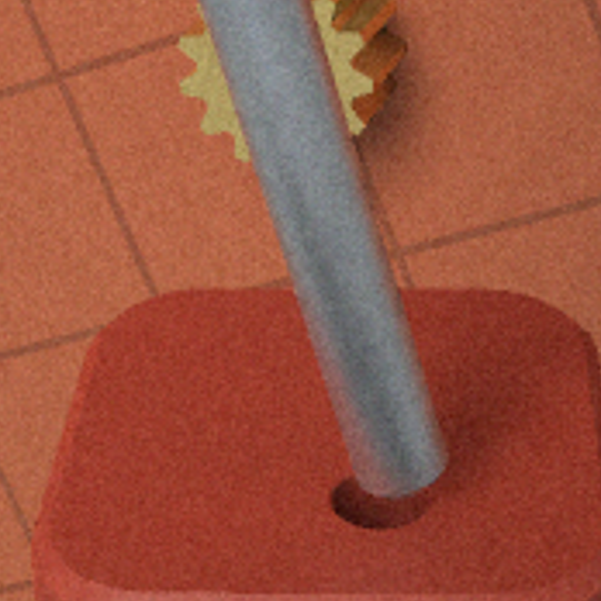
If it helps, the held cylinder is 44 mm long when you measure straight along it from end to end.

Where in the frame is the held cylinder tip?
[406, 479]
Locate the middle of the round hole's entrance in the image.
[381, 497]
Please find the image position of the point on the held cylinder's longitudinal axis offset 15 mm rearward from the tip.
[324, 218]
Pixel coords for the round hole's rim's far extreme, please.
[381, 467]
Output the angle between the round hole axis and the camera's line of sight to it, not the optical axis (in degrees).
53
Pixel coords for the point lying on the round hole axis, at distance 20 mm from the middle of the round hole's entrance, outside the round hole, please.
[378, 140]
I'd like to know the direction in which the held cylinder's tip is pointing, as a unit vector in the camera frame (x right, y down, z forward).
[0.26, 0.88, 0.39]
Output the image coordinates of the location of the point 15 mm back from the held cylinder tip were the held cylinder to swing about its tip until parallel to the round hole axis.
[406, 212]
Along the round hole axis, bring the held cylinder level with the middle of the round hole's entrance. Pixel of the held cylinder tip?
[407, 509]
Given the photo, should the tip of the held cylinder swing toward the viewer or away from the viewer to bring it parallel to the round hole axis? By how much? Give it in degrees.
1 deg away
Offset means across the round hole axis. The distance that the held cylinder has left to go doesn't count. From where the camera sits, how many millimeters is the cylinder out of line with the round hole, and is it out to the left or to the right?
1.3 mm, to the right
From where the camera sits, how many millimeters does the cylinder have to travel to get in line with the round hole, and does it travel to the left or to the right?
1.3 mm, to the left
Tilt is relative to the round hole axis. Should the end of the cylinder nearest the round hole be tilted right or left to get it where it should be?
left
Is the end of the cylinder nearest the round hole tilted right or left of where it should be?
right
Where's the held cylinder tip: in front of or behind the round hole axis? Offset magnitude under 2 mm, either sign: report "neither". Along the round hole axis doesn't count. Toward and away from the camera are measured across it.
neither
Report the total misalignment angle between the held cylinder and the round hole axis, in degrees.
15
